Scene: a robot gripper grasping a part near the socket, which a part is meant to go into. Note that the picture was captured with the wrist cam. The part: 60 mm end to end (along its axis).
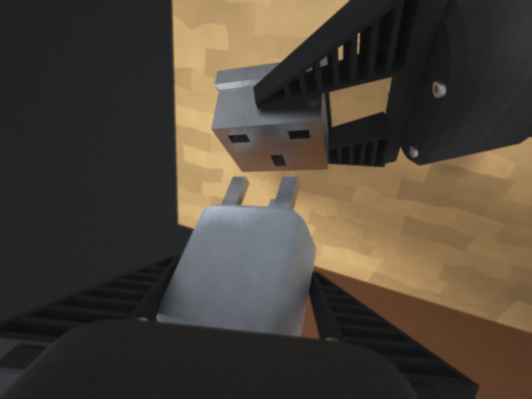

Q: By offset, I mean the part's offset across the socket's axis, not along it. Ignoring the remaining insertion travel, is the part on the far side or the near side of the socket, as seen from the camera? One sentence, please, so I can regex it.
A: It is on the far side.

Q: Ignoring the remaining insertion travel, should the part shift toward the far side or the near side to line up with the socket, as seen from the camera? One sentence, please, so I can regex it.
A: It should shift toward the near side.

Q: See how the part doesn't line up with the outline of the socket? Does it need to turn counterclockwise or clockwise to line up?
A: clockwise

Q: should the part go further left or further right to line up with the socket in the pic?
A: further left

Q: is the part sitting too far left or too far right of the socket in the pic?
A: too far right

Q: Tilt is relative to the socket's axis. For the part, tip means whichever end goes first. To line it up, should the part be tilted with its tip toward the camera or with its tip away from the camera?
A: Tilt it 11° with its tip toward the camera.

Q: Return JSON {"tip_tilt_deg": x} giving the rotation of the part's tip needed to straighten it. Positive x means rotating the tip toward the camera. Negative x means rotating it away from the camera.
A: {"tip_tilt_deg": 11}

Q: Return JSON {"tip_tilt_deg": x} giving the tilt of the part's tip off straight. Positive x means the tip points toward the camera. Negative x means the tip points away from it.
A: {"tip_tilt_deg": -11}

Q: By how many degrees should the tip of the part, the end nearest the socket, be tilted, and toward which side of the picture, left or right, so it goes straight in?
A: 10° to the left
